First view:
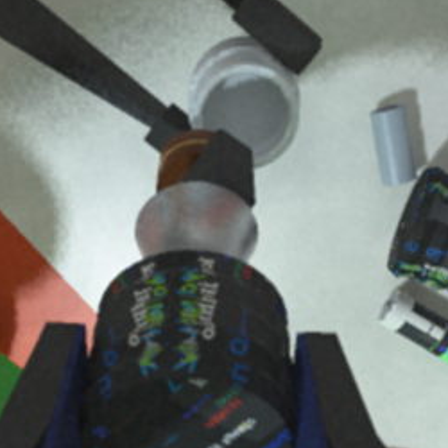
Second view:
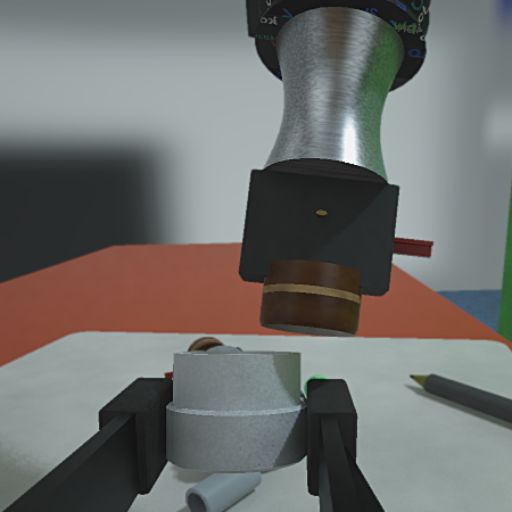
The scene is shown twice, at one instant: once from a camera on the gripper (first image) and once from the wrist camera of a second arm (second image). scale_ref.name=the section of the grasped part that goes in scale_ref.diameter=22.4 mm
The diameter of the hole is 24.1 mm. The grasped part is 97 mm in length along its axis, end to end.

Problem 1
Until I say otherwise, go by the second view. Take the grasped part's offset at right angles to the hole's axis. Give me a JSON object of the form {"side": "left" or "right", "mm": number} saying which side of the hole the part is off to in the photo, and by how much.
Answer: {"side": "right", "mm": 15.9}
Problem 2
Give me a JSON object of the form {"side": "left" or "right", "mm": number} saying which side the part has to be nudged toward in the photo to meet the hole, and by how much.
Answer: {"side": "left", "mm": 15.9}
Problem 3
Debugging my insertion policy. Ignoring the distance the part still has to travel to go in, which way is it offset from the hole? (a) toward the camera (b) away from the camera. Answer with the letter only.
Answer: a
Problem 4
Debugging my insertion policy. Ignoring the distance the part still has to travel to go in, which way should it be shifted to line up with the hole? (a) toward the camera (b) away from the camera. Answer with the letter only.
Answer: b
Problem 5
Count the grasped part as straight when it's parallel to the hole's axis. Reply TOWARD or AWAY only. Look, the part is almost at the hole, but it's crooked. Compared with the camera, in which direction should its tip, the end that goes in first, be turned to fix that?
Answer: AWAY
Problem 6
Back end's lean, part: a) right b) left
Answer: a
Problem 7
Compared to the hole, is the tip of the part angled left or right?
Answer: Left.
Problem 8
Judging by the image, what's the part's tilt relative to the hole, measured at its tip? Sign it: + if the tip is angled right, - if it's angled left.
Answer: -6°
